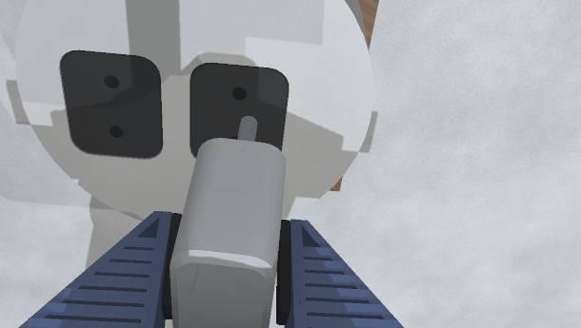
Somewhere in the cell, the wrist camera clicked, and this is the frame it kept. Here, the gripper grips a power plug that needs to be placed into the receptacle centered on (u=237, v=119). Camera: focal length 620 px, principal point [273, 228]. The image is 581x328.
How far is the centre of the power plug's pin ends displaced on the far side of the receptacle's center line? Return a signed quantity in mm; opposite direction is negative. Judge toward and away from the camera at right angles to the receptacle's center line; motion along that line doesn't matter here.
-15.7

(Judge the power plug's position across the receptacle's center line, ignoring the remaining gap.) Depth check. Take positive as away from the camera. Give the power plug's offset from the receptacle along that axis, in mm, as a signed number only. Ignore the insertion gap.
-15.7

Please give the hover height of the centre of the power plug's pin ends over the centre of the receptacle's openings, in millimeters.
39.3

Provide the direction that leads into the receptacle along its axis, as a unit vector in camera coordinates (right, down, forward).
[0.02, -0.67, 0.74]

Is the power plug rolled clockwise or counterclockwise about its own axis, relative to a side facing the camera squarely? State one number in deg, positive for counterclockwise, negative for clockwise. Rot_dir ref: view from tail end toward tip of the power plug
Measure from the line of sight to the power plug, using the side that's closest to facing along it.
4

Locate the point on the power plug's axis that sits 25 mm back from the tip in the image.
[236, 214]

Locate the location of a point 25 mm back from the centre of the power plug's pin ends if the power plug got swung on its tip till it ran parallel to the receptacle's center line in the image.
[241, 210]

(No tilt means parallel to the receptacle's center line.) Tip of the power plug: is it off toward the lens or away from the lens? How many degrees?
Toward the lens, 4°

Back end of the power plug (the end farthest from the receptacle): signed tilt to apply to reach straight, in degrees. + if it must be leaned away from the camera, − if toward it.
-4°

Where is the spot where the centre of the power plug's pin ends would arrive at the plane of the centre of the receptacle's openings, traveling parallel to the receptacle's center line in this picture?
[254, 78]

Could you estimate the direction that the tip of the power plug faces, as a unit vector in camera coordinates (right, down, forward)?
[0.07, -0.71, 0.70]

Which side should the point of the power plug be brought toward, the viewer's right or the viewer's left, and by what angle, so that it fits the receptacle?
The viewer's left, 2°

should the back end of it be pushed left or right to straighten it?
right

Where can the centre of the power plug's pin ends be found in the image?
[247, 150]
